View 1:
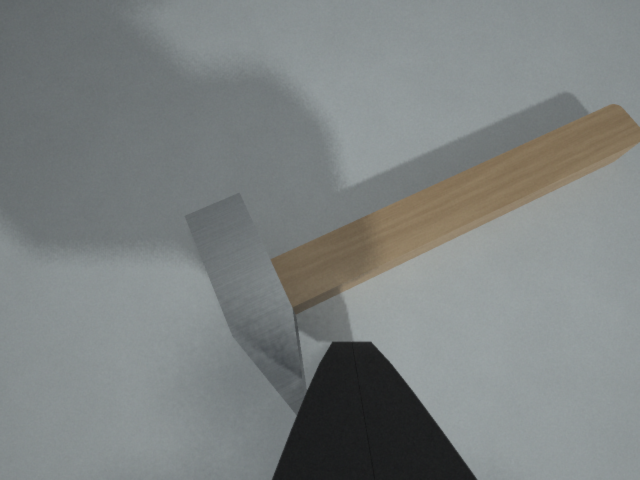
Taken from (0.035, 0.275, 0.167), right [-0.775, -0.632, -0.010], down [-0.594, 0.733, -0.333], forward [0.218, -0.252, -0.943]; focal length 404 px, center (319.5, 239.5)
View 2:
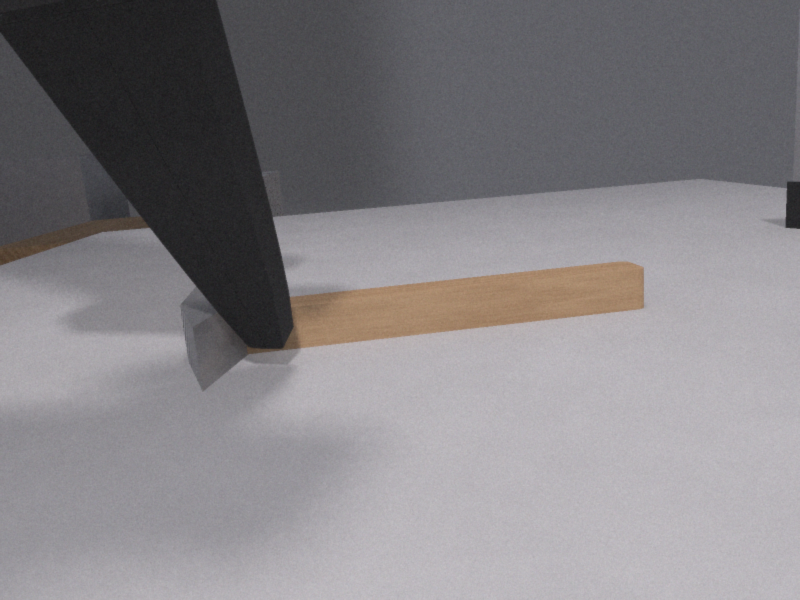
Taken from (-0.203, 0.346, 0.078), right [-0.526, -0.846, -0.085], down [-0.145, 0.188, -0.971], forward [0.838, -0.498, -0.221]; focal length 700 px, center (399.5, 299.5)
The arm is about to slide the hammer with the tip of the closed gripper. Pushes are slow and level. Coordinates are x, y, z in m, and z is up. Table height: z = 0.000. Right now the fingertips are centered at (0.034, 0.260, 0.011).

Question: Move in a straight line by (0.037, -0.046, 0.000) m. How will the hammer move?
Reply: It slides, and turns counterclockwise by about 35° (seen from above).
